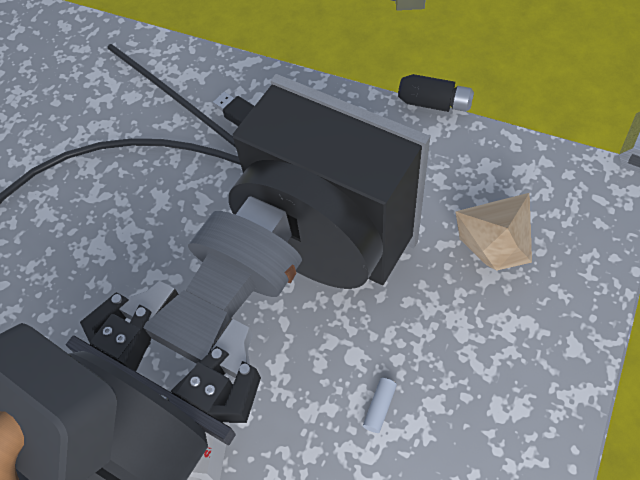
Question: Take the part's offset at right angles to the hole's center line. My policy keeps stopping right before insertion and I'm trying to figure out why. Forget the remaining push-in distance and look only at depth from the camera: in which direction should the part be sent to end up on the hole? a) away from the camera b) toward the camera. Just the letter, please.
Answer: a

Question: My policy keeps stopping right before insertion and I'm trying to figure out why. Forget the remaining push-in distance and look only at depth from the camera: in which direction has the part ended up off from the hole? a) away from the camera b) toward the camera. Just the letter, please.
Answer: b

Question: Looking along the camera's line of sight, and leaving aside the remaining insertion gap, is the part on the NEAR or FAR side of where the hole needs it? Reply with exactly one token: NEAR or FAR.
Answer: NEAR

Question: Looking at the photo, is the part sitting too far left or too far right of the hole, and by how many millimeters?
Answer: Too far left, 5 mm
